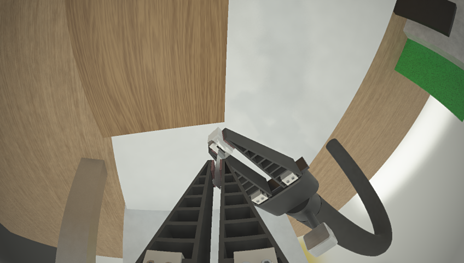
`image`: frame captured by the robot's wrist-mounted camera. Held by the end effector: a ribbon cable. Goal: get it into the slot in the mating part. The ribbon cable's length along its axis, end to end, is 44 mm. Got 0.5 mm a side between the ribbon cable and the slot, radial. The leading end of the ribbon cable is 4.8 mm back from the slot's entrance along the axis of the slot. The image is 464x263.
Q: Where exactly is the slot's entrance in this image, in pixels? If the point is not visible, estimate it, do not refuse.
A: (221, 149)
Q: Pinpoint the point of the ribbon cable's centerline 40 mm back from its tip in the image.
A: (217, 182)
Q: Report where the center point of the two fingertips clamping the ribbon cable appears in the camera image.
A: (218, 167)
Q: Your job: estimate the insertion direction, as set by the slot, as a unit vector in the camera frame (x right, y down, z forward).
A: [-0.04, -0.46, 0.89]
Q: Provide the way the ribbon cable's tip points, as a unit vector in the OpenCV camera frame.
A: [0.06, -0.55, 0.84]
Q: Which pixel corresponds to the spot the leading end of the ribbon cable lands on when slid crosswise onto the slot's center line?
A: (221, 152)
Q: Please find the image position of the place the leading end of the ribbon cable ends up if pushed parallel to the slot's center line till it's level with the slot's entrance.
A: (222, 148)
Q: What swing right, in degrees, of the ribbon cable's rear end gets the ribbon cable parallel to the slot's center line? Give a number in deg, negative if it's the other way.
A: 6
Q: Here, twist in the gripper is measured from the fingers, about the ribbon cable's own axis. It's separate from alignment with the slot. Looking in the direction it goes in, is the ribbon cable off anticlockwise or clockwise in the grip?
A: anticlockwise
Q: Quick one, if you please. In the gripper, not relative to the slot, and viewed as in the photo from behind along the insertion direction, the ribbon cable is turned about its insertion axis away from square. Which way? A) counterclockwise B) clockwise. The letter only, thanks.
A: A
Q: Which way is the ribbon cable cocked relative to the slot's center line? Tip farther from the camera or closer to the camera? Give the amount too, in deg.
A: closer, 6°
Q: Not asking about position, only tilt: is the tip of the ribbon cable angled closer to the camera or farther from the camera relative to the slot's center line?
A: closer
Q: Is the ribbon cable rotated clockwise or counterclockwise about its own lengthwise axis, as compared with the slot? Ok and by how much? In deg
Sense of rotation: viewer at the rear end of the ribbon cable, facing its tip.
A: Unclear from this view: probably between 26° clockwise and 2° counterclockwise. A closer look or another angle would help.
